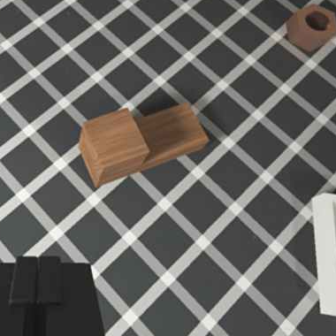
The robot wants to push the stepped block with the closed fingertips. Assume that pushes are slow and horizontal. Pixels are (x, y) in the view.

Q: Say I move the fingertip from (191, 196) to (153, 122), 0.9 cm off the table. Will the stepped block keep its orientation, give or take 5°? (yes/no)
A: no
